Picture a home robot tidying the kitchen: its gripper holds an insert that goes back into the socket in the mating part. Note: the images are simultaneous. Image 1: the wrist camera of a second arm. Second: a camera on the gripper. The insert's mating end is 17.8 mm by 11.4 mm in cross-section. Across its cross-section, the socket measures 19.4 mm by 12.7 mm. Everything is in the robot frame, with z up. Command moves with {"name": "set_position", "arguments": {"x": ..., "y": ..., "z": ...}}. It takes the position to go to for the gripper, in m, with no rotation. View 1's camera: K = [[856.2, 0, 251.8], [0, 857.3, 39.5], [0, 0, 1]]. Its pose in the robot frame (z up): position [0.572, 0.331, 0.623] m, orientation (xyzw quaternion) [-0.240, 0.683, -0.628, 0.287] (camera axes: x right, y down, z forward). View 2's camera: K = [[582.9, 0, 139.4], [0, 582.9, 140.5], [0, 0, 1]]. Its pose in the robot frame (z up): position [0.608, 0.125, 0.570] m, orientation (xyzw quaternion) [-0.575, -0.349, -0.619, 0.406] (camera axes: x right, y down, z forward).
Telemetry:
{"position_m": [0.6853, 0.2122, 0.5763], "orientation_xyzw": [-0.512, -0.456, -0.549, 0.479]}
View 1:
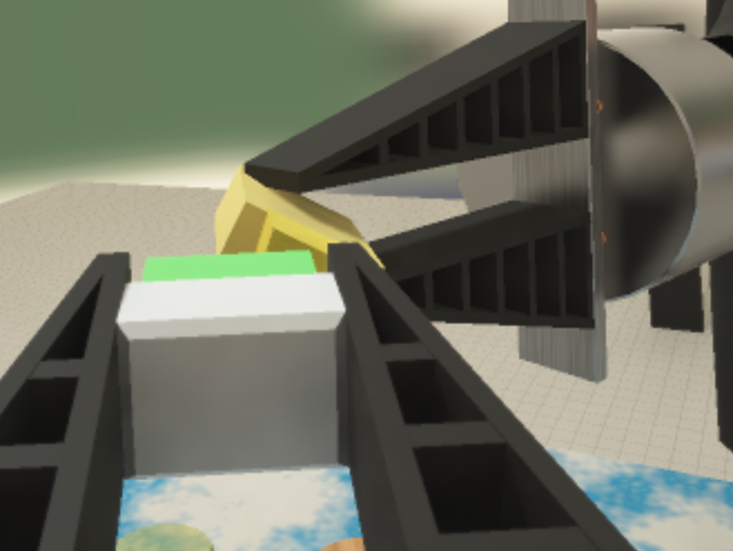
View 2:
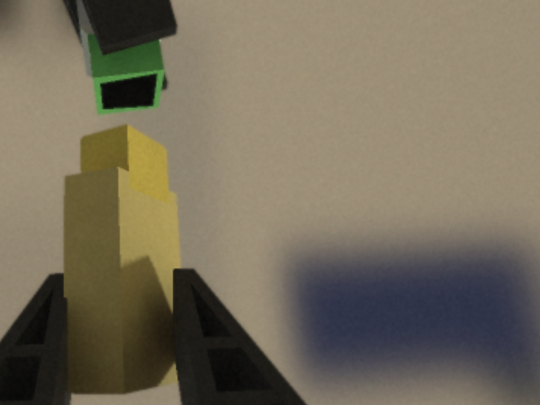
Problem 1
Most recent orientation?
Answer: [-0.512, -0.456, -0.549, 0.479]

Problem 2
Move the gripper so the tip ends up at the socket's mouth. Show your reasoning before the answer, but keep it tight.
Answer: Now at [0.6853, 0.2122, 0.5763]
Move by [-0.0028, 0.0193, 0.0027]
x: 0.6853 - 0.0028 = 0.6825
y: 0.2122 + 0.0193 = 0.2315
z: 0.5763 + 0.0027 = 0.5790
So: {"name": "set_position", "arguments": {"x": 0.6825, "y": 0.2315, "z": 0.5790}}

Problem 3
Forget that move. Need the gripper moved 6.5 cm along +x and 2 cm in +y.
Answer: {"name": "set_position", "arguments": {"x": 0.7503, "y": 0.2322, "z": 0.5763}}
